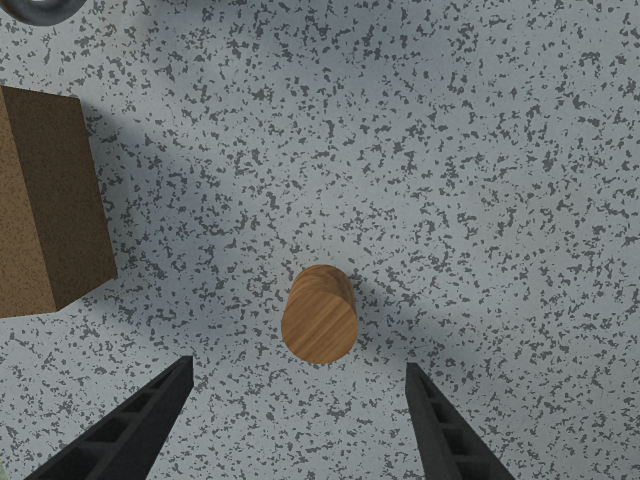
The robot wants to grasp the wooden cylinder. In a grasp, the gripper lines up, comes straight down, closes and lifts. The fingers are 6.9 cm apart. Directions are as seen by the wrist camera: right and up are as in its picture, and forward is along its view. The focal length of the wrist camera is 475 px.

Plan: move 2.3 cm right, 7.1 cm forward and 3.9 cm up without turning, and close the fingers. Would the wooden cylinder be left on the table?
Yes.

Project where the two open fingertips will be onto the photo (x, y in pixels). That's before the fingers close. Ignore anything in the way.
(282, 247) and (428, 250)

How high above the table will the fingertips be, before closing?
3.5 cm

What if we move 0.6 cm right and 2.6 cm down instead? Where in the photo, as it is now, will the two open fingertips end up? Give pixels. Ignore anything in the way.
(213, 449) and (425, 457)

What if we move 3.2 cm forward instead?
(215, 348) and (390, 353)

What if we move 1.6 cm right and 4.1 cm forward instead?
(257, 343) and (425, 348)

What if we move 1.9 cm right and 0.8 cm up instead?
(251, 347) and (464, 354)
